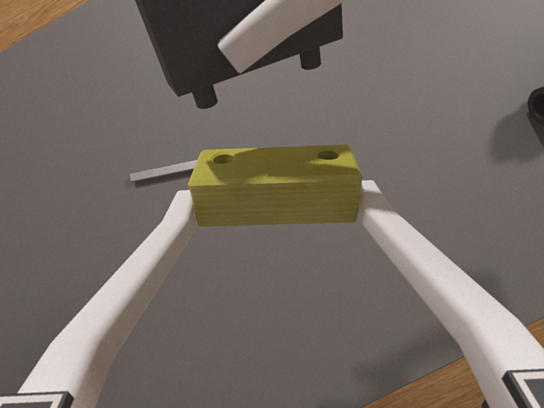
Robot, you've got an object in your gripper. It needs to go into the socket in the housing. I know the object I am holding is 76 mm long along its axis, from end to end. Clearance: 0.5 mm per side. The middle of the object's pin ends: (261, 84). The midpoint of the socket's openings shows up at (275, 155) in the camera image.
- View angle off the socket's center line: 62 degrees
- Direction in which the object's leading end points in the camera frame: [0.18, 0.75, 0.64]
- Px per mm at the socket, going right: 2.2
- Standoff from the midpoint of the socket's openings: 30.4 mm
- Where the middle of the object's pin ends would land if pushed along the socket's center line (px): (266, 151)
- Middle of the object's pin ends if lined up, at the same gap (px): (271, 87)
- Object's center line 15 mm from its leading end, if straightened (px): (258, 45)
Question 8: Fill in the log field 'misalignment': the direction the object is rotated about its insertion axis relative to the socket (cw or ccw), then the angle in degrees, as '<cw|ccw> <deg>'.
ccw 27
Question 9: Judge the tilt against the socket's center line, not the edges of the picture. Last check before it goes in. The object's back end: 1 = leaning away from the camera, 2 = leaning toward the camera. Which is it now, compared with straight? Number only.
2
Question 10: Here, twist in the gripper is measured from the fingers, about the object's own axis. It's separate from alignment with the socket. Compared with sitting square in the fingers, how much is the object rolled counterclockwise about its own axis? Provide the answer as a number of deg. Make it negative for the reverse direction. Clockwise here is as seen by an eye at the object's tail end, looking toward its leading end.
27
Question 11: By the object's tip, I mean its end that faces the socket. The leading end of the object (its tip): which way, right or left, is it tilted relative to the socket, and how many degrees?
Right, 8°
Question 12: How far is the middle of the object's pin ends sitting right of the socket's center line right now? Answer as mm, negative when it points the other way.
-4.1
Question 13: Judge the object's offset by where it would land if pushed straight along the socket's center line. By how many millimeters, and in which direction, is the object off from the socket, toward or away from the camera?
4.5 mm away from the camera
